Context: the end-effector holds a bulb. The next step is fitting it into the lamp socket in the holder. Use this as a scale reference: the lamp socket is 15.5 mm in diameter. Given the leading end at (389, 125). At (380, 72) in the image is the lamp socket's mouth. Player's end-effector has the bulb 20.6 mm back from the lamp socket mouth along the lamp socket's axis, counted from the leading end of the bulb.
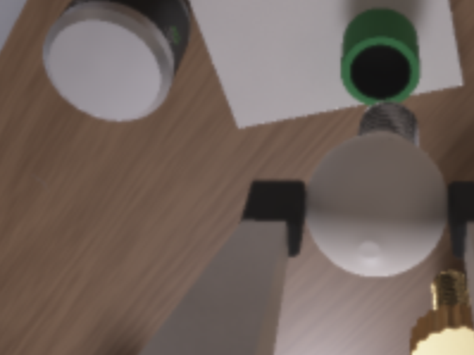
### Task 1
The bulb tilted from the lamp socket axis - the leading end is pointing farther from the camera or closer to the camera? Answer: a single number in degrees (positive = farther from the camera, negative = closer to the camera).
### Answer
+1
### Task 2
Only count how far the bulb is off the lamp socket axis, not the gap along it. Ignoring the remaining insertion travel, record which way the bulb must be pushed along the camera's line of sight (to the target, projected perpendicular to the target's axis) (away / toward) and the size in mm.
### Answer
Toward, 3 mm
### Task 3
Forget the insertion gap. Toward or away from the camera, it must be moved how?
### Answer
Toward the camera
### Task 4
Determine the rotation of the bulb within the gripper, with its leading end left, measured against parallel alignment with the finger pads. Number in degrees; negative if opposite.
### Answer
-5
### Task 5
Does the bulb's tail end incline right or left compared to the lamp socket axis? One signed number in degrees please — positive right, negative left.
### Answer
-5
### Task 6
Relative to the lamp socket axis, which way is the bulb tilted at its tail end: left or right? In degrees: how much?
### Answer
left, 5°
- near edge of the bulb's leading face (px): (389, 100)
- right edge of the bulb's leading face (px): (418, 126)
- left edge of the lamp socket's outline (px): (349, 73)
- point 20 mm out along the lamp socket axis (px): (380, 114)
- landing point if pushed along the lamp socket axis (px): (388, 82)
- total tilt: 5°
